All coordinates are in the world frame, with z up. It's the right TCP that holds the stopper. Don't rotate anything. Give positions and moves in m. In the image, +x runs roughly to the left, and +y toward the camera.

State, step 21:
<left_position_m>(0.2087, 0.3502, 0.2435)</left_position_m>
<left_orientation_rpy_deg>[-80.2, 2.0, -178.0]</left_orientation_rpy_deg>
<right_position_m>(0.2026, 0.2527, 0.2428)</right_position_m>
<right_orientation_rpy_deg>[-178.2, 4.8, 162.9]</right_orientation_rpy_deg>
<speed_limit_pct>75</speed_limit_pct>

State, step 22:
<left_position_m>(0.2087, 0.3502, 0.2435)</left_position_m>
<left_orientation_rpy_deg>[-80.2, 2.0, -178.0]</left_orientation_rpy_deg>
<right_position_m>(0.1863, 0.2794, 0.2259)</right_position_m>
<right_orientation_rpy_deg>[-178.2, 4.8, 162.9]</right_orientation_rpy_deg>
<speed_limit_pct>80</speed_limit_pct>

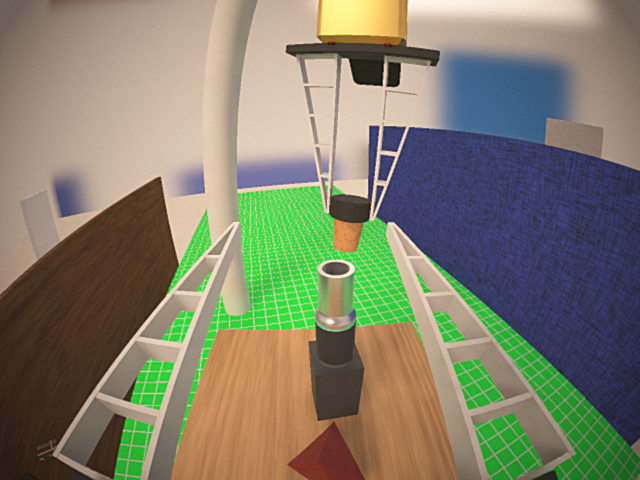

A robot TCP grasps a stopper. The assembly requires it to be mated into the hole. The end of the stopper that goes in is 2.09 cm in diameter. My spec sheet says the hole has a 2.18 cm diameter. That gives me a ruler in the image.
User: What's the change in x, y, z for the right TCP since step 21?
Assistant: (-0.0163, 0.0267, -0.0169)

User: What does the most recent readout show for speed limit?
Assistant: 80%
